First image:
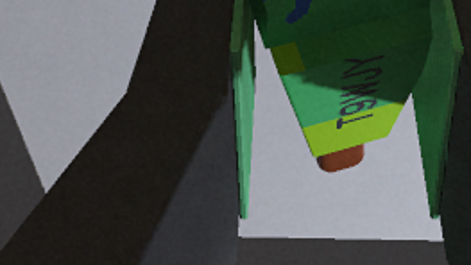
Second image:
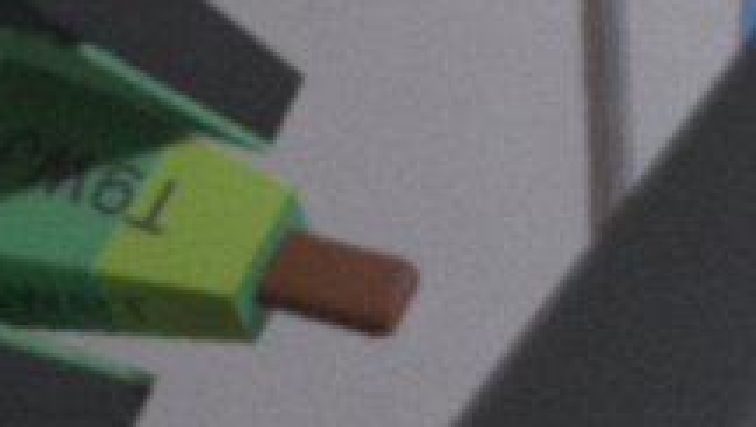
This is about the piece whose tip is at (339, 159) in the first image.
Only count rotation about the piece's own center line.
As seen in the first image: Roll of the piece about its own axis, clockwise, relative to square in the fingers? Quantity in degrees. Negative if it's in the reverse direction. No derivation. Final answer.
-17
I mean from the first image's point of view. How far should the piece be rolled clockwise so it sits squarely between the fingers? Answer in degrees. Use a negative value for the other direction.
17
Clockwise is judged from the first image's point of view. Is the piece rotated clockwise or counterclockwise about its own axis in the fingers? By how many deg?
17° counterclockwise
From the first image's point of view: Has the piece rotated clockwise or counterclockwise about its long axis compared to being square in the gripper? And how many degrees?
17° counterclockwise
